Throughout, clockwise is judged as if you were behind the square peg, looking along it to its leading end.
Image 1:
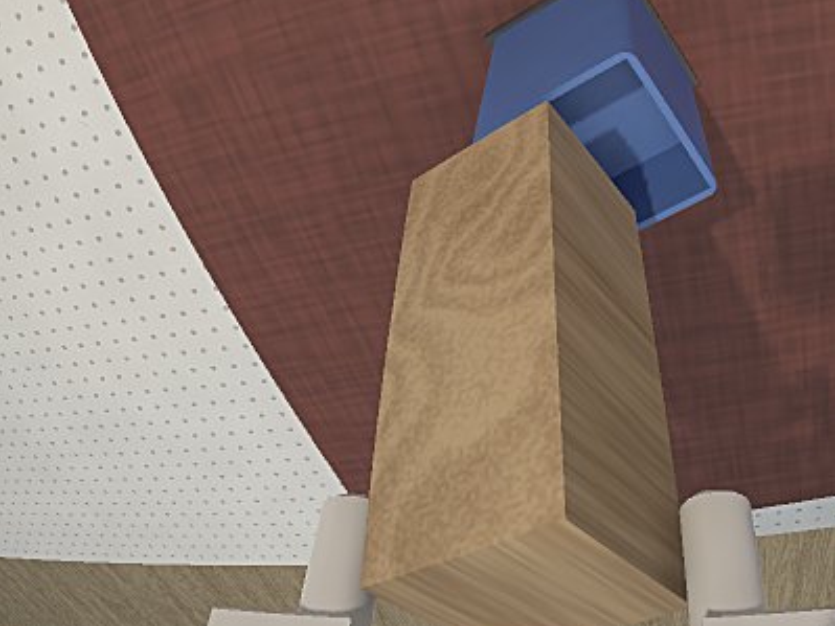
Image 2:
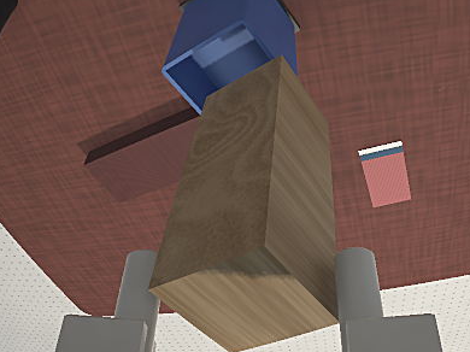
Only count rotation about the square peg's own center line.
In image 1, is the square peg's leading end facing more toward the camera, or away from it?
away
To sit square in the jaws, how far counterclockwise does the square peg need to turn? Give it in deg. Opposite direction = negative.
-31
